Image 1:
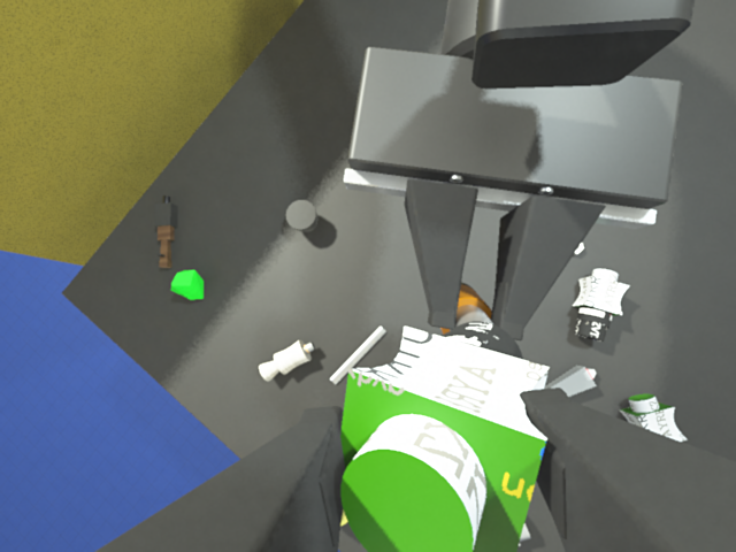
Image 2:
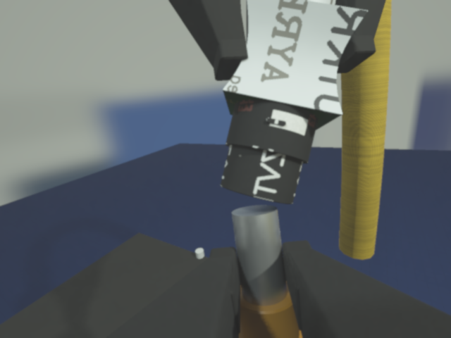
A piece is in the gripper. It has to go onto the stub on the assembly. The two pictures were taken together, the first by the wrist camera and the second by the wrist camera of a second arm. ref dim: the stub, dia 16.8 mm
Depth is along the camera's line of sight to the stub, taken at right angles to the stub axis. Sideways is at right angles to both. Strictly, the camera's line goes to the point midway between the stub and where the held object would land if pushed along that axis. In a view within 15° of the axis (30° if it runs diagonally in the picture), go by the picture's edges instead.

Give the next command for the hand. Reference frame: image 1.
Swing the piece's tail end 17.9° to the right and 10.7° further from the camera, pivoting on its leading end. Move the piece 0.3 cm to the right and 0.1 cm nearer to the camera. Then slide it straight on.
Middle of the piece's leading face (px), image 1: [480, 360]
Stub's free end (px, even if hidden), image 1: [482, 348]
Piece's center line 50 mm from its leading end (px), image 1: [441, 437]
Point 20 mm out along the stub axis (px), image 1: [495, 371]
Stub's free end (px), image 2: [254, 210]
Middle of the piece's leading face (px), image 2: [255, 194]
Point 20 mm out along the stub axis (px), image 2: [247, 156]
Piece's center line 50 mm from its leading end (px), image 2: [286, 65]
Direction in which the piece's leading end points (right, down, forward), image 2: [-0.23, 0.97, 0.01]
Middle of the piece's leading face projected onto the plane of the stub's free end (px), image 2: [257, 208]
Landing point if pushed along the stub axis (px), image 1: [477, 354]
